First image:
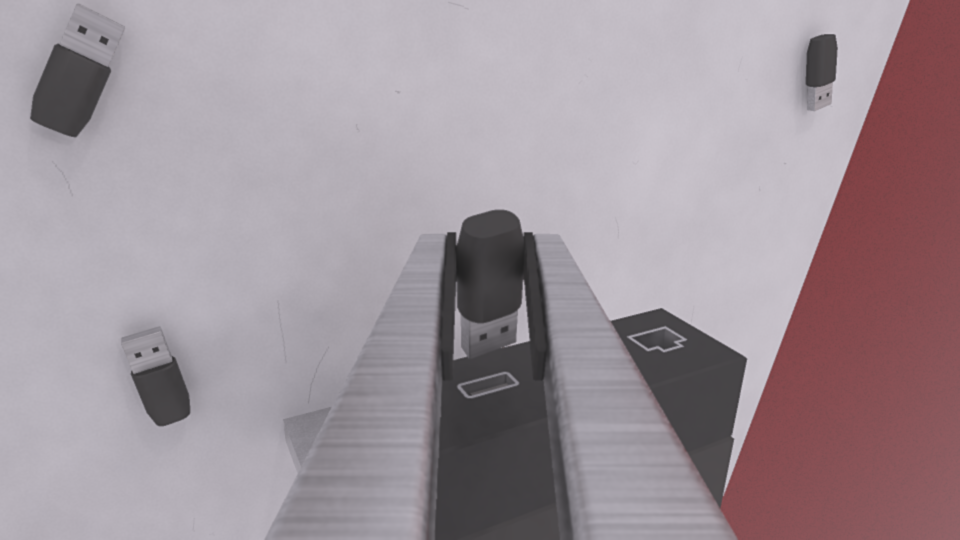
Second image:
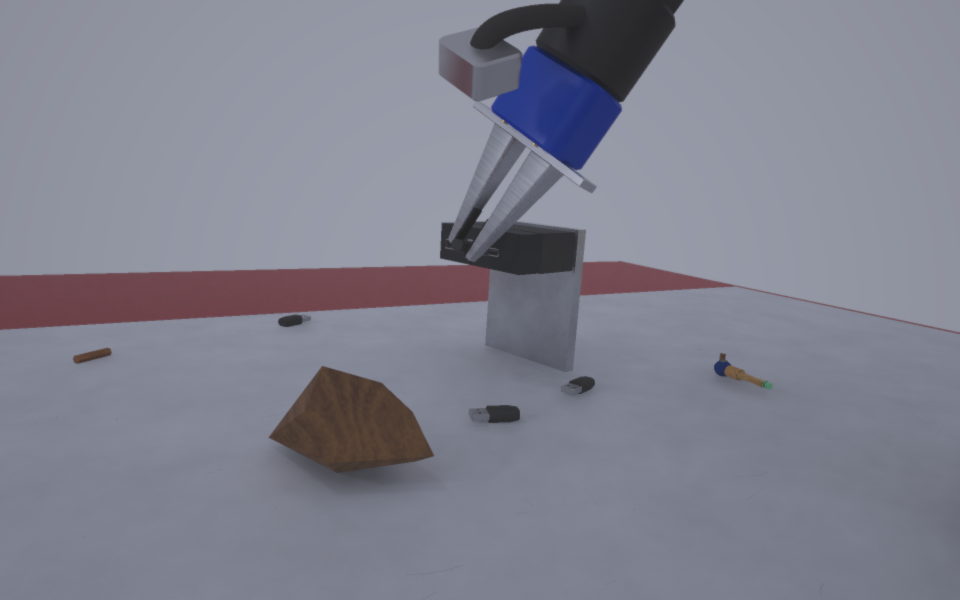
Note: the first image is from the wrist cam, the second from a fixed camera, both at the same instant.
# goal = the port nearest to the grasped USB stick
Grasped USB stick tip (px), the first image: (488, 345)
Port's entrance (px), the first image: (488, 384)
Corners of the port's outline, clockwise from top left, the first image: (459, 386), (506, 373), (516, 383), (469, 396)
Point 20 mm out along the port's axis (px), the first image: (489, 307)
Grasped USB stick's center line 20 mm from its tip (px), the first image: (490, 276)
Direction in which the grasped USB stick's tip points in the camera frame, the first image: [0.00, 0.78, 0.62]
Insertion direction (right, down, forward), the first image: [-0.01, 0.92, 0.39]
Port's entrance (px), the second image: (492, 252)
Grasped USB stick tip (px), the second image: (482, 252)
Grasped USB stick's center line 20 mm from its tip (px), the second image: (467, 247)
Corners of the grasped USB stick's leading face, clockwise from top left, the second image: (477, 248), (489, 250), (488, 256), (476, 254)
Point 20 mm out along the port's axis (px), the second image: (474, 253)
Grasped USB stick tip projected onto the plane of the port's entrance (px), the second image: (492, 251)
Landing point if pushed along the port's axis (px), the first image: (488, 385)

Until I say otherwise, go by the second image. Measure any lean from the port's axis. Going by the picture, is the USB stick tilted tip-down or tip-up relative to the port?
tip-down

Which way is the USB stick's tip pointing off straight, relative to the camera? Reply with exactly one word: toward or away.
away

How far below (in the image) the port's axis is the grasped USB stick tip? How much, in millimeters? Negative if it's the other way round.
-0.1

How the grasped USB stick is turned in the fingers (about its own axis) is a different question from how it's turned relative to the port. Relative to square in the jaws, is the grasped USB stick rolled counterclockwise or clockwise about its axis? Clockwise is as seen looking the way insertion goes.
Counterclockwise
